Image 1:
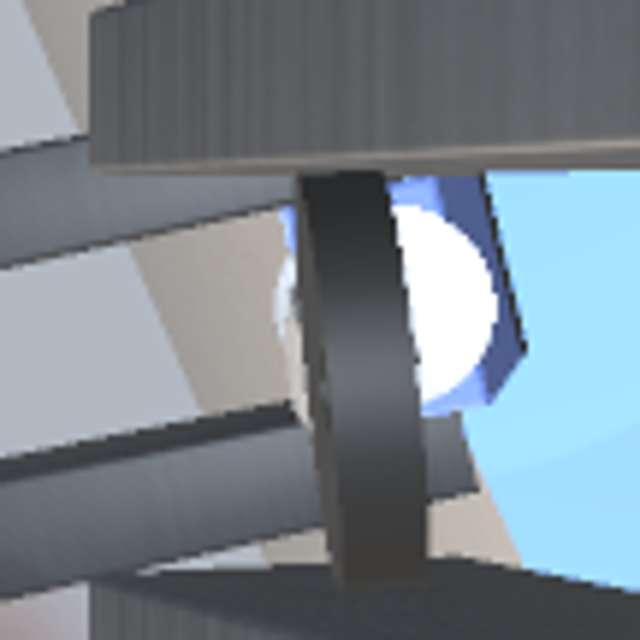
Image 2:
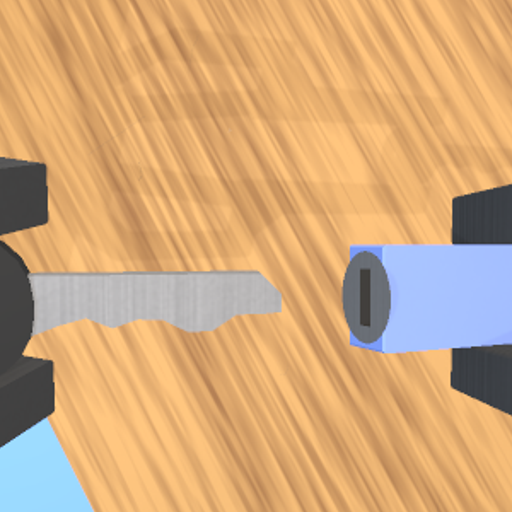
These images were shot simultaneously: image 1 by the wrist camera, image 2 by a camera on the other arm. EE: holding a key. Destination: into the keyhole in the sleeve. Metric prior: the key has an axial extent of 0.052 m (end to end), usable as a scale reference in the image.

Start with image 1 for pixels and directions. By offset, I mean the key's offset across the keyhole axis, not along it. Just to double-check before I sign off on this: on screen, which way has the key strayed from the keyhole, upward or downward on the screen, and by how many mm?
Downward, 0.9 mm
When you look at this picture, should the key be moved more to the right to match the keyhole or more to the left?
right
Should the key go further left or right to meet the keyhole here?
right
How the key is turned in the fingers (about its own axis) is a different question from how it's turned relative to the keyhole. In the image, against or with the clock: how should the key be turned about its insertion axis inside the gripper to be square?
with the clock
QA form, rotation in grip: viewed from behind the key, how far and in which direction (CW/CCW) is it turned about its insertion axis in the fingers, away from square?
6° CCW
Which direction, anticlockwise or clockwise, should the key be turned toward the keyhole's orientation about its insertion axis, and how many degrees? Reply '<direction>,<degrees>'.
anticlockwise,7
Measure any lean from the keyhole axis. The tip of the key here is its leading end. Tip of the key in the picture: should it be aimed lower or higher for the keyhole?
higher
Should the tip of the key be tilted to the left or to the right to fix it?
The tip should be tilted to the right.
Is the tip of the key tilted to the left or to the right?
The tip is tilted to the left.
